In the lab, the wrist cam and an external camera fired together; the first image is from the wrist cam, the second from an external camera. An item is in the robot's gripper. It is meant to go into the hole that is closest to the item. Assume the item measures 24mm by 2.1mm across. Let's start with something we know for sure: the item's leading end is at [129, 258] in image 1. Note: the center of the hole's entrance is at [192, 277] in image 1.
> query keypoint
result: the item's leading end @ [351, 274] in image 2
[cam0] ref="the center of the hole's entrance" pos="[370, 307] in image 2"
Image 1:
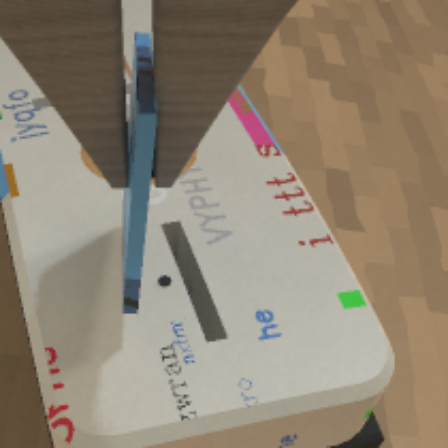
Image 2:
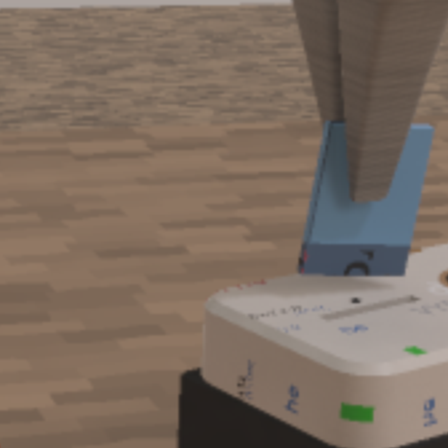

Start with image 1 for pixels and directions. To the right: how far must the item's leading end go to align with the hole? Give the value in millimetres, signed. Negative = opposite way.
10
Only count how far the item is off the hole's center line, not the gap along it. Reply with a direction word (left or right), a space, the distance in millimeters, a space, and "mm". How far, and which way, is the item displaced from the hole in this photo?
left 10 mm
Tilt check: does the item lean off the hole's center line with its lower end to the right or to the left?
left
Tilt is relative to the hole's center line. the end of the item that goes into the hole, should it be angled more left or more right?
right
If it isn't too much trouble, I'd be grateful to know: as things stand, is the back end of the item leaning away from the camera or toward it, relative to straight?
Away
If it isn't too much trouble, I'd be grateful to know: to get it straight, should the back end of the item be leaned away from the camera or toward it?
Toward
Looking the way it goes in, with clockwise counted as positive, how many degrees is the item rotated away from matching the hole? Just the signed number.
+14
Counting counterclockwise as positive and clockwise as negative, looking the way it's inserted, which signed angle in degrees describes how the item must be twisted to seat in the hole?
14°
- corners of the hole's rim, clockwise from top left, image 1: [160, 224], [179, 220], [228, 338], [206, 342]
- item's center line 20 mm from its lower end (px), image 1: [138, 147]
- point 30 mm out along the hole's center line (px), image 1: [206, 121]
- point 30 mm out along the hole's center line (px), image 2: [379, 162]
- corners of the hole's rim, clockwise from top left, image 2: [316, 316], [411, 295], [422, 299], [327, 320]
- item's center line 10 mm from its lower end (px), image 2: [360, 228]
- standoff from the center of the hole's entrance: 4 mm
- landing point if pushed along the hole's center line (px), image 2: [349, 292]
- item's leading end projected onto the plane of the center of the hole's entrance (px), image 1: [129, 275]
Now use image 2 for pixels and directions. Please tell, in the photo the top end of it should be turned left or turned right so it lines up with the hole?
left
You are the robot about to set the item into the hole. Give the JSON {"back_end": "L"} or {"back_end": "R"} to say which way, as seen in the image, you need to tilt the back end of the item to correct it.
{"back_end": "L"}
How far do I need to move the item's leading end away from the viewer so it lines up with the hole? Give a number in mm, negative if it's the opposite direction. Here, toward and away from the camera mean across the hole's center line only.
-9
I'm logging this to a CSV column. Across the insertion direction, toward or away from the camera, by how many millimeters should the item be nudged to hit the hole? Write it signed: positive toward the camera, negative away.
9
